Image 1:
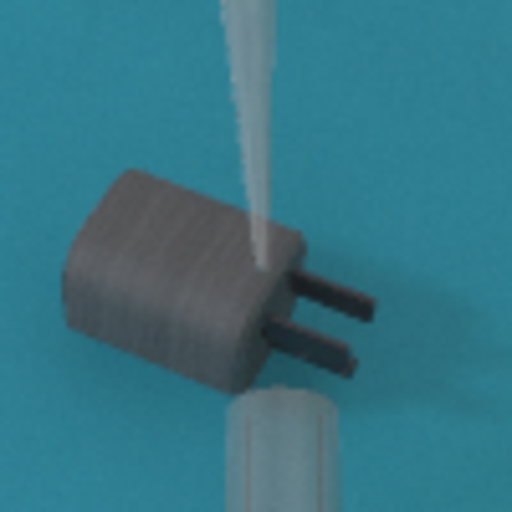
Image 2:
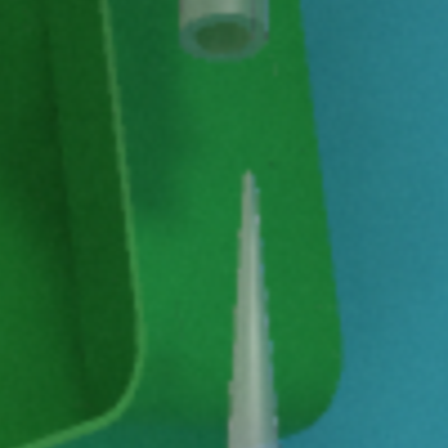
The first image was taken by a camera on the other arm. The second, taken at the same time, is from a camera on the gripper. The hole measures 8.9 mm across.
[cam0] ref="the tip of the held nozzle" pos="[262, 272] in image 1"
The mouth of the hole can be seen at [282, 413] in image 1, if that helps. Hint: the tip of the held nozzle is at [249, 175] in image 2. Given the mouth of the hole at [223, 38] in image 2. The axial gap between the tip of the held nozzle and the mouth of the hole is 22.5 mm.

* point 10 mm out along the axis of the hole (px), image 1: [283, 343]
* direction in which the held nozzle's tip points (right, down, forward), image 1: [0.02, 0.88, -0.47]
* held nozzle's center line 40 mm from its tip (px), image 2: [253, 425]
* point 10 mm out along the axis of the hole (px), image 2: [223, 98]
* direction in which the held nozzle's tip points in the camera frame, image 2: [0.01, -0.97, 0.23]
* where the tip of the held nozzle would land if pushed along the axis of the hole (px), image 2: [249, 37]
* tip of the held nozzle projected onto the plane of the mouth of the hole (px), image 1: [260, 423]
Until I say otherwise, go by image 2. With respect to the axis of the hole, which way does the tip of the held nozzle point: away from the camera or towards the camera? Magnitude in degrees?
away, 4 degrees
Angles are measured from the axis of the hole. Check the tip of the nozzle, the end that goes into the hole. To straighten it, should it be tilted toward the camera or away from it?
Toward the camera
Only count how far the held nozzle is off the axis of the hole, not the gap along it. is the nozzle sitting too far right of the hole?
yes
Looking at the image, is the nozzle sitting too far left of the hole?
No
